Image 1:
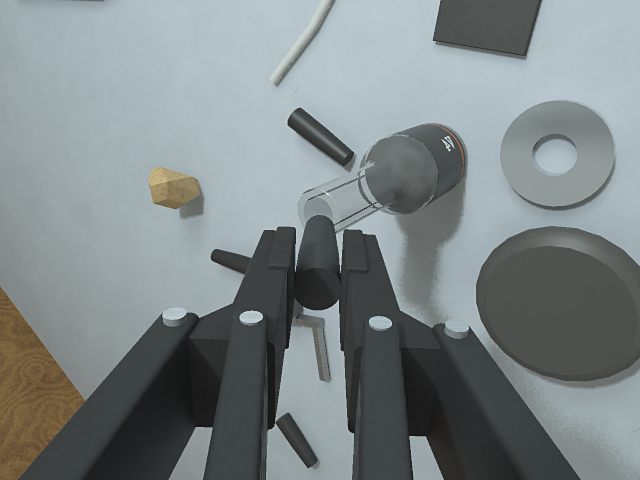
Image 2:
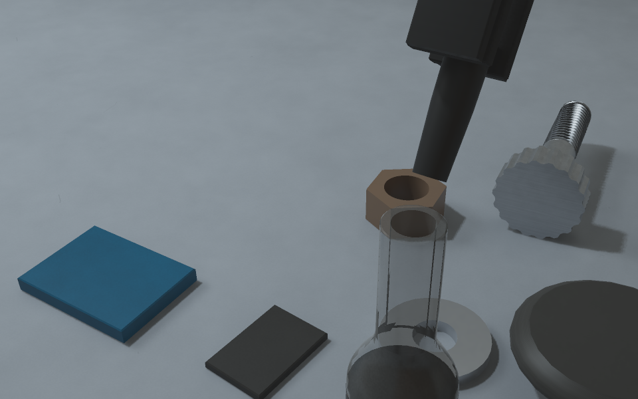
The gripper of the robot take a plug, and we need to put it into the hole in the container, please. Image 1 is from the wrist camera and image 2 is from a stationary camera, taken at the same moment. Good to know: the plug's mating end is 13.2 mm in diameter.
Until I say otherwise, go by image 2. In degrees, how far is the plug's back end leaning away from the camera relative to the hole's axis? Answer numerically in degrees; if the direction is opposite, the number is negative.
31.1

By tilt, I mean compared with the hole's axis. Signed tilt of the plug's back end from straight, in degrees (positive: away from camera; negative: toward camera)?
+31.1°

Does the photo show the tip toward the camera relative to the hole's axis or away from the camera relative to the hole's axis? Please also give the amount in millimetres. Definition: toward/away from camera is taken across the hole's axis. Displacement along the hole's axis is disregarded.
8.2 mm away

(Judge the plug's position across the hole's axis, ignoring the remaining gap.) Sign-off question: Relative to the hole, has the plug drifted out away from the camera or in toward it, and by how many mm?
Out away from the camera, 8.2 mm

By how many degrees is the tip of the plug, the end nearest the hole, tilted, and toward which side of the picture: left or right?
13.1° to the left

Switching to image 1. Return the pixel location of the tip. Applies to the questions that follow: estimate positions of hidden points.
(319,228)

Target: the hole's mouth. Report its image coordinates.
(317,214)

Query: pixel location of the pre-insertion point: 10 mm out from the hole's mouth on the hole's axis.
(302,221)

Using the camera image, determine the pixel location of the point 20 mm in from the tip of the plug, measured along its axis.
(318,252)

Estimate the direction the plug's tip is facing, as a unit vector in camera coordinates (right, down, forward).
[0.02, -0.40, 0.91]

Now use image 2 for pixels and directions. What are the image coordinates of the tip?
(429,177)

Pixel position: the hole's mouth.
(413,223)

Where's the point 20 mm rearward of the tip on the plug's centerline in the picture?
(449,113)

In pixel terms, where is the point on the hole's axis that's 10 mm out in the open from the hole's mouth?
(415,195)

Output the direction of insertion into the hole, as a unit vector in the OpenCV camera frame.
[0.01, 0.82, 0.57]

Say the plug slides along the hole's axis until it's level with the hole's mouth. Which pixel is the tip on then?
(426,208)

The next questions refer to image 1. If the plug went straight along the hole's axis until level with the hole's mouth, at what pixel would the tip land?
(337,219)

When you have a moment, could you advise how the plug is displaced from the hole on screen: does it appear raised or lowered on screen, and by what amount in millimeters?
Lowered, 5.1 mm

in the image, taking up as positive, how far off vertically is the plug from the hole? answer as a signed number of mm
-5.1 mm
